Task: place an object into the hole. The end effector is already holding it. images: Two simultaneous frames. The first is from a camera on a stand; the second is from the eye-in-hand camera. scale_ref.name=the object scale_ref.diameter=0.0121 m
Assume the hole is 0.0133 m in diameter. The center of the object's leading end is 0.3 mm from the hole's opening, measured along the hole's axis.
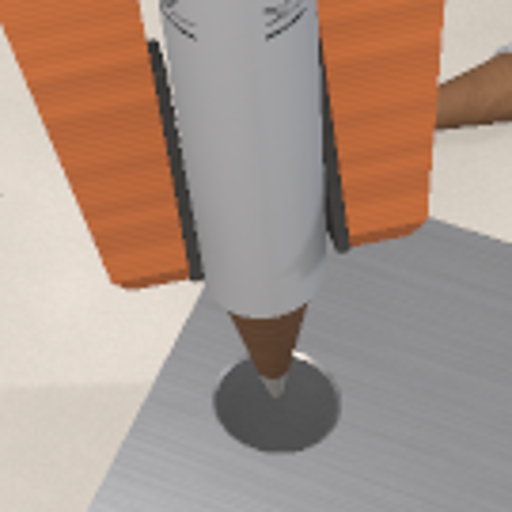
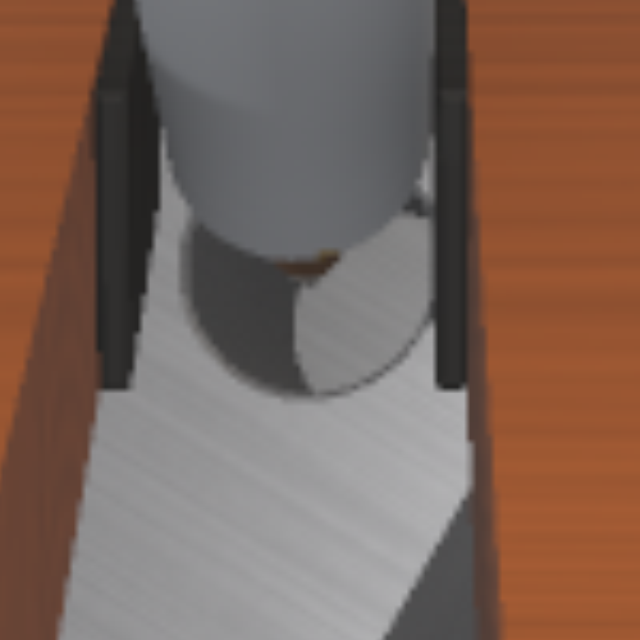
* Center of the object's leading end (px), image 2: [309, 276]
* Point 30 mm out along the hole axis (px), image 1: [303, 215]
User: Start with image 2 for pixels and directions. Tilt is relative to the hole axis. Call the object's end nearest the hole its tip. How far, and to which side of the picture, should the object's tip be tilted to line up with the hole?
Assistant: 9° to the right
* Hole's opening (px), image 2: [310, 263]
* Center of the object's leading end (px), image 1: [276, 393]
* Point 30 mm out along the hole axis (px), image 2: [194, 185]
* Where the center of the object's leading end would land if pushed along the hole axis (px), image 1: [275, 395]
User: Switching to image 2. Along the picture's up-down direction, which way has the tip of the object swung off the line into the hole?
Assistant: Downward
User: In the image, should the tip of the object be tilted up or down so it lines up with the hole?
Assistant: up
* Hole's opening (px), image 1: [277, 400]
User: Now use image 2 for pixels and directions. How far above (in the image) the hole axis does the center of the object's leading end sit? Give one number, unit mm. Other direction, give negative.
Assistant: -0.7
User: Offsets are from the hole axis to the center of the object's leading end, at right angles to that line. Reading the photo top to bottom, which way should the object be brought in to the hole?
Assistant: Toward the top
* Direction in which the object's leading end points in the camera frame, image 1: [0.13, 0.41, 0.90]
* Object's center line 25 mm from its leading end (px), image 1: [264, 274]
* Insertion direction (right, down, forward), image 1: [0.00, 0.54, 0.84]
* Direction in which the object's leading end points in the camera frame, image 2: [-0.05, 0.41, 0.91]
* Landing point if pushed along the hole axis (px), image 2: [310, 277]
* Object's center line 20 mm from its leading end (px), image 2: [301, 172]
